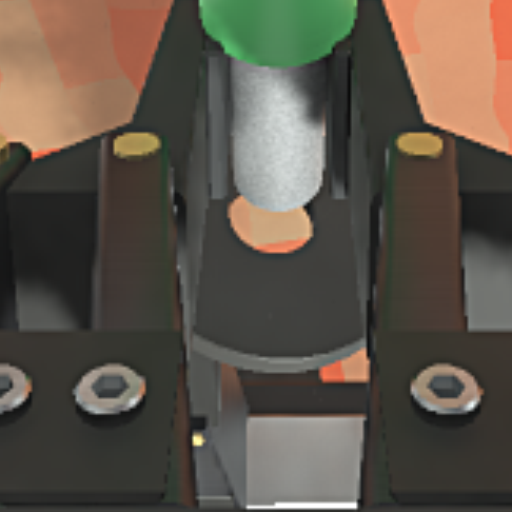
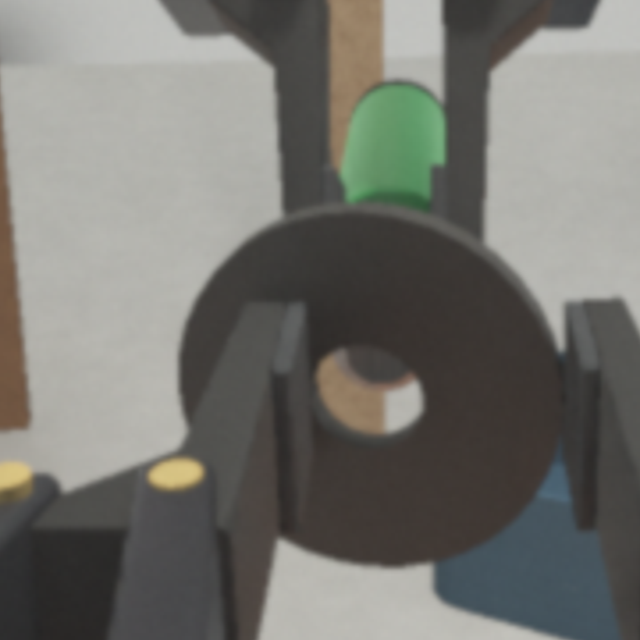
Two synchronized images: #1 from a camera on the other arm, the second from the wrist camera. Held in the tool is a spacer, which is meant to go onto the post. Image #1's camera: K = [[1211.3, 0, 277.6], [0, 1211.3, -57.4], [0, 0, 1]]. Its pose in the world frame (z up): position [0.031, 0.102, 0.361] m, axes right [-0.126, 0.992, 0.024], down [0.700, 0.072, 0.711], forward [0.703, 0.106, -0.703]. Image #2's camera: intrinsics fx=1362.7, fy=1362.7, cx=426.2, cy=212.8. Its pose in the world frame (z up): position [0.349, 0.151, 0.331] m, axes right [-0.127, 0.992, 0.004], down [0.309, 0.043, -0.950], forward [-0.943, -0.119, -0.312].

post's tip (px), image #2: x=381, y=352
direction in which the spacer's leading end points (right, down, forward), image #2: [0.17, -0.32, 0.93]
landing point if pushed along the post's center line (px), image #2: x=375, y=351
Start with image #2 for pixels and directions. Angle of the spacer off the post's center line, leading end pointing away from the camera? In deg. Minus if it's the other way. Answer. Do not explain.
-1
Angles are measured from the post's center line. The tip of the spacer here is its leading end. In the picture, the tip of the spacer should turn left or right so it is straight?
left
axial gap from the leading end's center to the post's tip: 9 mm
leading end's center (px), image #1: x=272, y=213
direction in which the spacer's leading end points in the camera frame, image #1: [0.17, -0.68, -0.71]
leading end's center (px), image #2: x=372, y=383
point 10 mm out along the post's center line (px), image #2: x=379, y=385
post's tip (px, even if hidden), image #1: x=278, y=179
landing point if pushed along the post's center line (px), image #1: x=272, y=180
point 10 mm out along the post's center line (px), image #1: x=278, y=214
